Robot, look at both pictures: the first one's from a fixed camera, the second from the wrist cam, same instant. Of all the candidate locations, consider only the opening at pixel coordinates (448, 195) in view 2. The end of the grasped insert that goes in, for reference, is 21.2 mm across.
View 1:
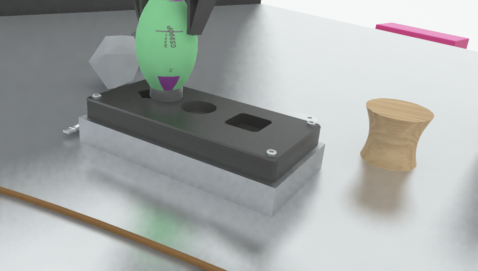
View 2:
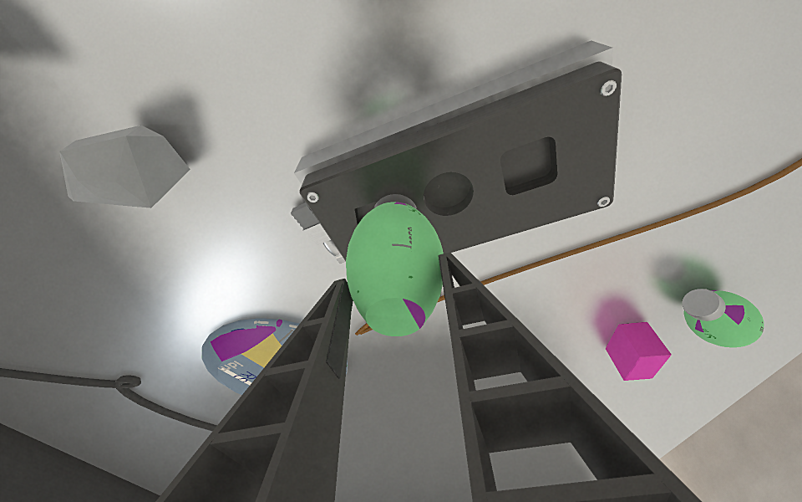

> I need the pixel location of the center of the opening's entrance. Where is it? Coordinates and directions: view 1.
(198, 107)
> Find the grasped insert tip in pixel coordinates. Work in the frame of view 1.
(166, 97)
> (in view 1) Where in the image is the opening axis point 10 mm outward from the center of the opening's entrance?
(199, 92)
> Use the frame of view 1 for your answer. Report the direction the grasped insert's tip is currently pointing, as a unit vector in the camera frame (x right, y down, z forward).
[-0.07, 0.92, 0.39]
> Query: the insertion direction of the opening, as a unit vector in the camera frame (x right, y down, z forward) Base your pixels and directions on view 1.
[-0.08, 0.91, 0.40]
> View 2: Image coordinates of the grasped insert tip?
(395, 212)
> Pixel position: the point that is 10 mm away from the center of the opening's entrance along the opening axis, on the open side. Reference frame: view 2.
(451, 206)
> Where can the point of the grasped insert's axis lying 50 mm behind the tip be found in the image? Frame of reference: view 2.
(395, 290)
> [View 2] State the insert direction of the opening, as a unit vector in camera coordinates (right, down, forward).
[-0.03, -0.65, 0.76]
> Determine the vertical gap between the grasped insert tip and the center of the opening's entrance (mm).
0.3 mm
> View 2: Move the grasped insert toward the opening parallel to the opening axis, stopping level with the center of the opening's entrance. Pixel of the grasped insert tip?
(395, 212)
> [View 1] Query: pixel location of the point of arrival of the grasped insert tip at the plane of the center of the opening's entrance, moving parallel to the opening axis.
(166, 97)
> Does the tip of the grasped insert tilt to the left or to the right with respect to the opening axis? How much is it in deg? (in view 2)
Right, 1°
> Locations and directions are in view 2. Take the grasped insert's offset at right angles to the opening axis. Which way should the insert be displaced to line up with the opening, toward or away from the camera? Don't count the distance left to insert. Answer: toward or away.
toward
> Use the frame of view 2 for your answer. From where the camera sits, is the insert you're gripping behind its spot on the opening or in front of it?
Behind
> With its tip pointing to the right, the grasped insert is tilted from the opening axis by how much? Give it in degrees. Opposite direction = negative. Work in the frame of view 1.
0
